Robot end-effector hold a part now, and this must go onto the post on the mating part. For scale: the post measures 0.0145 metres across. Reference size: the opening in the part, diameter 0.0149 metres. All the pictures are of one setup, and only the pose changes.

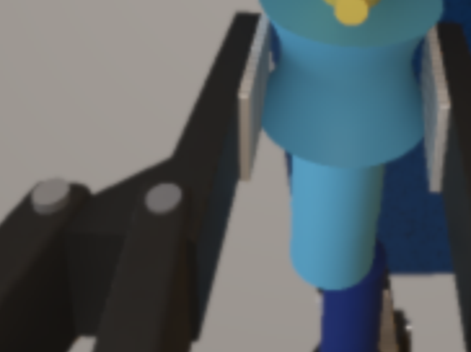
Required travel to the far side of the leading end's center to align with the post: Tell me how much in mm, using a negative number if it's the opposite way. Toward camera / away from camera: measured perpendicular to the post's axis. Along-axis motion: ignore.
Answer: 2.1
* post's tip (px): (356, 248)
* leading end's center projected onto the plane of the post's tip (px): (331, 255)

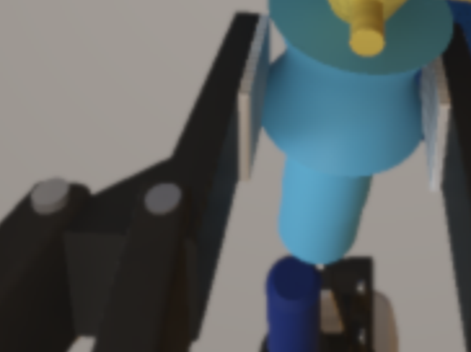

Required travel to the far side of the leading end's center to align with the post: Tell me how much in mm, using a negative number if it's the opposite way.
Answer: 0.8
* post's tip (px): (293, 278)
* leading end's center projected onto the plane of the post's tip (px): (316, 281)

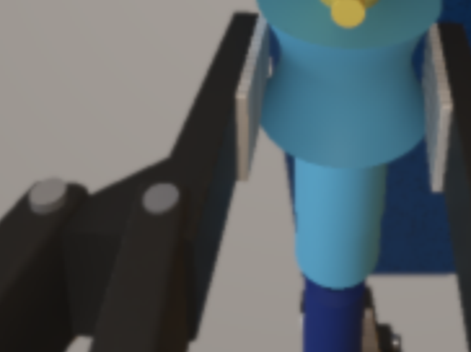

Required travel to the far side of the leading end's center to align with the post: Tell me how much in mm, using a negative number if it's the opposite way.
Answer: 0.0
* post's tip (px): (336, 271)
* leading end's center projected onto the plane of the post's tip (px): (336, 271)

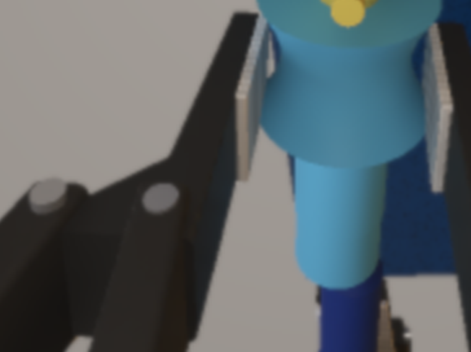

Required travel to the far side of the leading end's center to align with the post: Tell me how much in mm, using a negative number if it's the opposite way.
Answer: 2.7
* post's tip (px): (353, 261)
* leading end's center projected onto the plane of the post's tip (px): (336, 271)

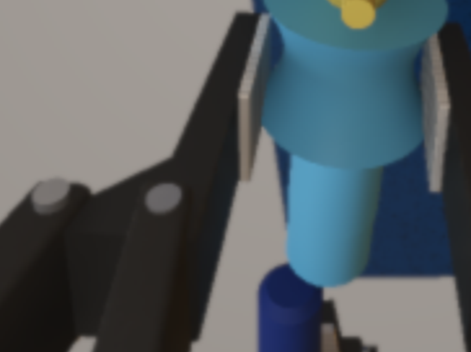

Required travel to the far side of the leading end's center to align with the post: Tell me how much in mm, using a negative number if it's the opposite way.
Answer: -7.5
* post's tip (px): (291, 285)
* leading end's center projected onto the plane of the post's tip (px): (327, 255)

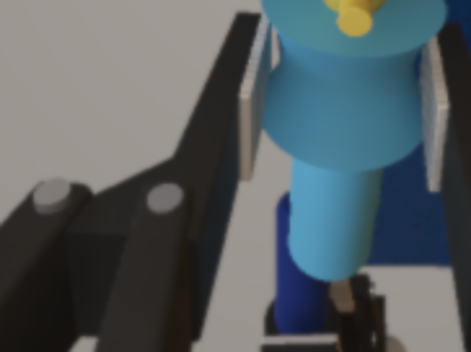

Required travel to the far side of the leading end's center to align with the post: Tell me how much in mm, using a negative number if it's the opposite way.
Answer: 11.8
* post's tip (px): (305, 202)
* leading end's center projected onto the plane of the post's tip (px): (329, 244)

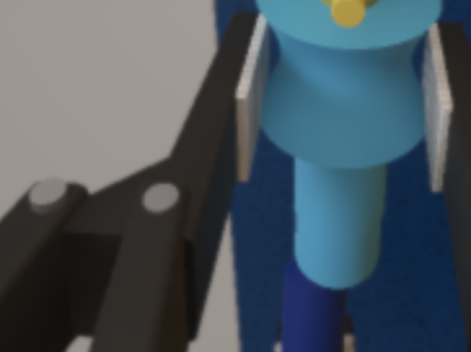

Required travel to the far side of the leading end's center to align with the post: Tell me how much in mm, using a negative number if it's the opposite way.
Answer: 0.1
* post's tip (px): (317, 261)
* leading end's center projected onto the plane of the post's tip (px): (336, 262)

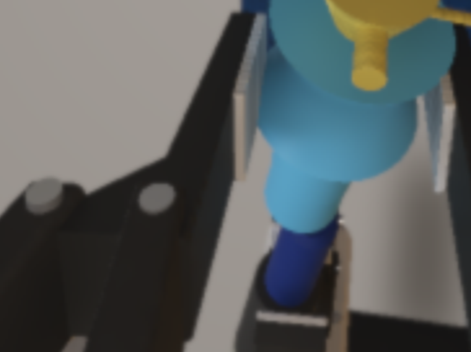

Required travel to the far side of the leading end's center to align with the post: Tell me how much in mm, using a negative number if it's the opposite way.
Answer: 2.1
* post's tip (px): (313, 215)
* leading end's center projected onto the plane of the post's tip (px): (294, 216)
